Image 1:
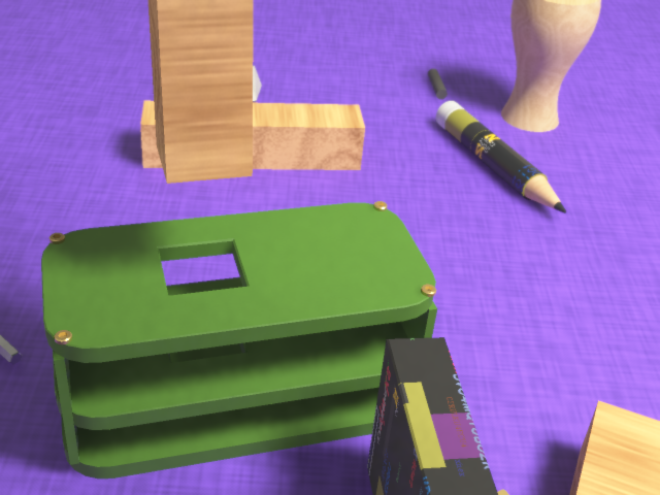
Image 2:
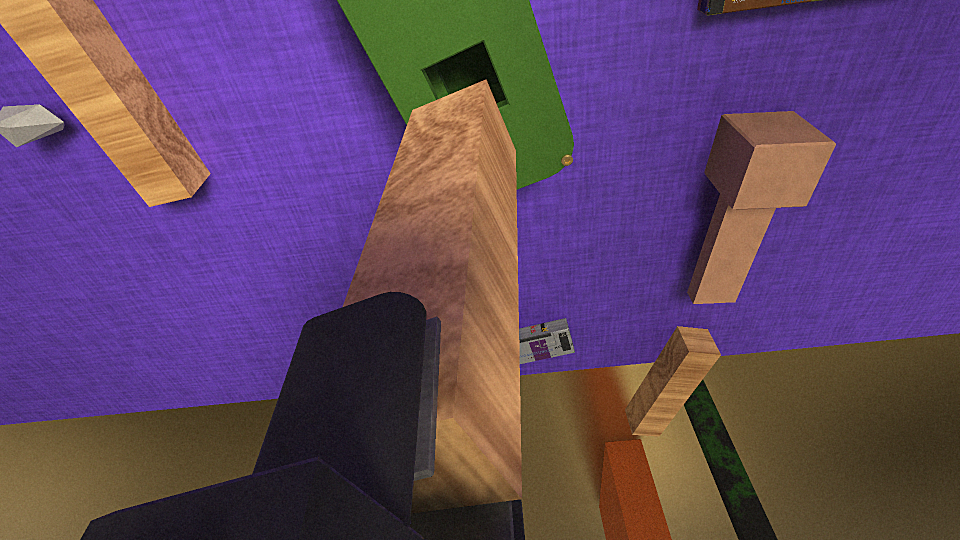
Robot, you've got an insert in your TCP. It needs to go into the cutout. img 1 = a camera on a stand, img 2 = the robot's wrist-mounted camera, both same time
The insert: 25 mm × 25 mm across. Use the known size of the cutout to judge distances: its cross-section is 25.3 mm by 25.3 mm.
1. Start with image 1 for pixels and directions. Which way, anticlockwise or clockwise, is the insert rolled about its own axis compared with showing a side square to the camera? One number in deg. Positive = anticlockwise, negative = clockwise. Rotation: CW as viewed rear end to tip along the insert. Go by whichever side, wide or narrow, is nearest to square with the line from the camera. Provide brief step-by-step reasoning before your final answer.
Across its tip, its midline runs from [161, 164] to [243, 157]
Square to the camera, that would run from [161, 161] to [244, 160]
So it's rolled about 8° anticlockwise
Answer: 8
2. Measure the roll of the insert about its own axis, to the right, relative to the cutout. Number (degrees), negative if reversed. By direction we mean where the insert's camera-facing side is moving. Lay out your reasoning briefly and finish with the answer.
Across its tip, its midline runs from [161, 164] to [243, 157]
Matched to the cutout, that would run from [161, 164] to [243, 157]
So it's rolled about 0°
Answer: 0
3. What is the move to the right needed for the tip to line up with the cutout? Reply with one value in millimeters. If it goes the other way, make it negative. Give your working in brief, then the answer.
Tip at [203, 160], cutout at [202, 265]
Gap along the axis ≈ 40.3 mm
Pushed straight in, it lands at [204, 265]
Its miss has a component of 2.7 px to the right
Scale that way ≈ 3.06 px/mm
Offset = 2.7 / 3.06 = 0.9 mm
Answer: -0.9
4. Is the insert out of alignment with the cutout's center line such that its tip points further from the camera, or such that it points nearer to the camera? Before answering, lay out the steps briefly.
Tip at [203, 160]
30 mm back along its center line: [200, 66]
If it were straight, that would be at [201, 69]
The difference has a component of 3.7 px further from the camera
At about 1.54 px/mm, that's 3.7 / 1.54 = 2.4 mm
Its rear end leans asin(2.4 / 30) = 5° that way, so its tip points nearer to the camera
Answer: nearer
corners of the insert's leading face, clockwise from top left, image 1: [156, 146], [236, 140], [252, 176], [166, 183]
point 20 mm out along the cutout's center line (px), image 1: [201, 215]
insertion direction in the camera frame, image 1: [-0.07, 0.80, 0.59]
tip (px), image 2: [465, 130]
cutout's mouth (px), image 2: [465, 88]
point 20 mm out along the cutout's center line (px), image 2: [466, 108]
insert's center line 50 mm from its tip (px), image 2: [451, 224]
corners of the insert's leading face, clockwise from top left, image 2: [412, 110], [486, 79], [515, 150], [447, 175]
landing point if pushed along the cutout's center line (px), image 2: [465, 86]
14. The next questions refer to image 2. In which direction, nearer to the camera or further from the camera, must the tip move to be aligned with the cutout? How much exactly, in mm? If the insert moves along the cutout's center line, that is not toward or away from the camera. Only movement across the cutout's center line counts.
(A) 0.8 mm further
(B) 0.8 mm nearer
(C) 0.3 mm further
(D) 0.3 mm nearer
A
